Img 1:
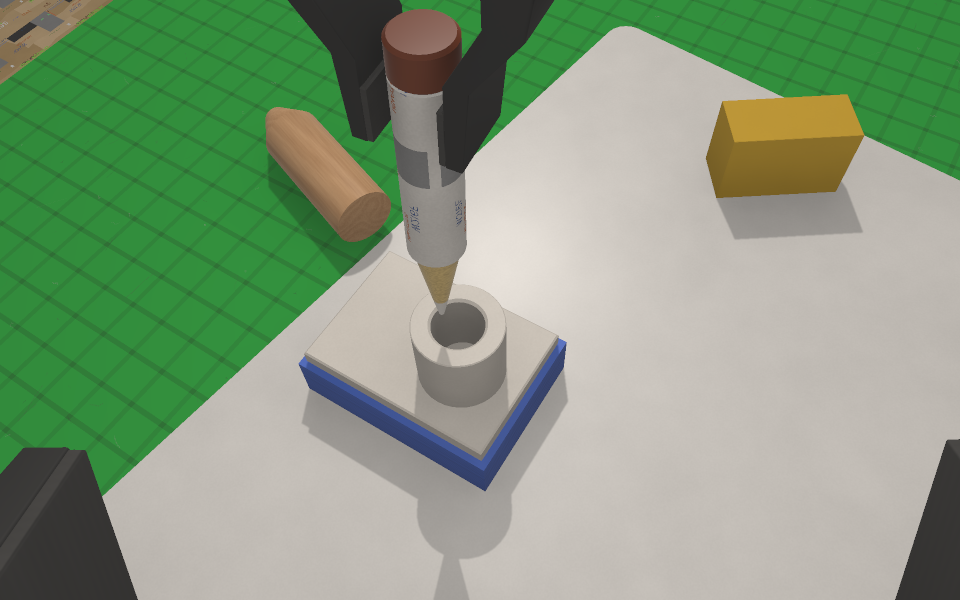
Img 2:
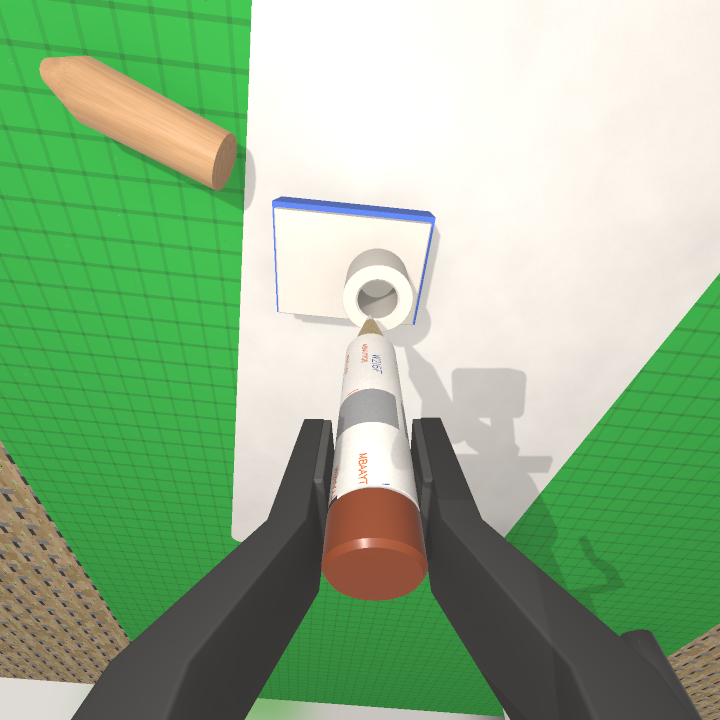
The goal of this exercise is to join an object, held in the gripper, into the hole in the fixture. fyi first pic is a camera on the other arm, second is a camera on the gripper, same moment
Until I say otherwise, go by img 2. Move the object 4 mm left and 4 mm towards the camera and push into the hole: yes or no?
No. That move goes the wrong way. Swing the object's back end 2° away from the camera, pivoting on its leading end. Move the object 4 mm right and 4 mm towards the camera. Then push it straight in.
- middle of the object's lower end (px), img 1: (441, 312)
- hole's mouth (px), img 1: (457, 324)
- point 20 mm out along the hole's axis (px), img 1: (454, 293)
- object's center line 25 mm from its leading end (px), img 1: (438, 270)
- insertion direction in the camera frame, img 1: [0.03, 0.55, 0.84]
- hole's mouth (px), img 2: (377, 300)
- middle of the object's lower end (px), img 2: (370, 316)
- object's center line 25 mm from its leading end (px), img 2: (370, 339)
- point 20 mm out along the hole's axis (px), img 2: (378, 317)
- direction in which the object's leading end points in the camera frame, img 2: [0.02, -0.50, 0.87]
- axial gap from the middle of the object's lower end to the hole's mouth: 11 mm
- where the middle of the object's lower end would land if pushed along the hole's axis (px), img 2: (370, 307)
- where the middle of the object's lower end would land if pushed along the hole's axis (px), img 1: (443, 328)

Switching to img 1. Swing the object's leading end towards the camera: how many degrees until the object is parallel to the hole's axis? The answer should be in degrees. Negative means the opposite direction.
-1

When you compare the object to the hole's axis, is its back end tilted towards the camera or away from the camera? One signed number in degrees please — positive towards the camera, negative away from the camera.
-1
